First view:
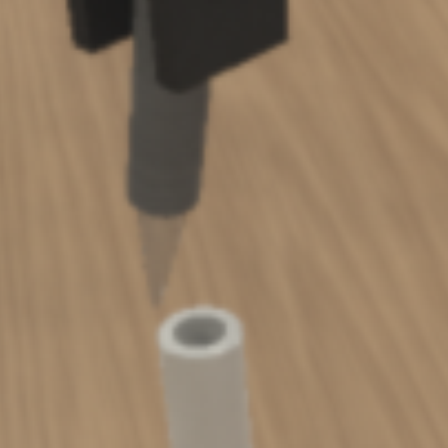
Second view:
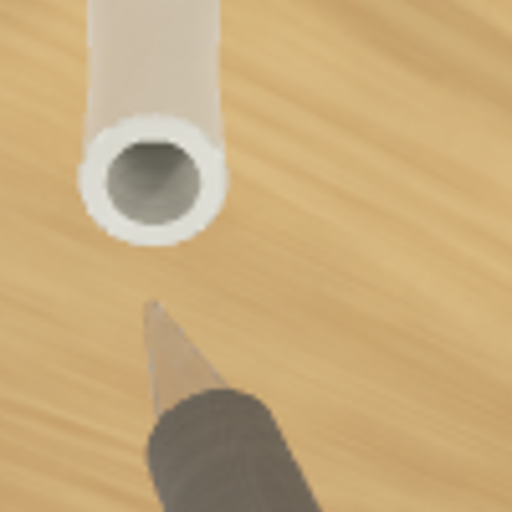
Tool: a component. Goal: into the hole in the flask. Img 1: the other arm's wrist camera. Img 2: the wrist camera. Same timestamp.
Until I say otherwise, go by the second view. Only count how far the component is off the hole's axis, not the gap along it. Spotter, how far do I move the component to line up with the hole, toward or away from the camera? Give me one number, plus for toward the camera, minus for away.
+8.5 mm
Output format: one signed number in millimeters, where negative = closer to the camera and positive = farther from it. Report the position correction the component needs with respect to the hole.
-8.5
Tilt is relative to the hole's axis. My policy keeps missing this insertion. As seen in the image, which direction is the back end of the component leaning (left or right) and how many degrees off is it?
Right, 13 degrees
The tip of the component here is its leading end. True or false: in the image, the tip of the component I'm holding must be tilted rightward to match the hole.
True
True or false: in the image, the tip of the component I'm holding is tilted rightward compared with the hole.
False
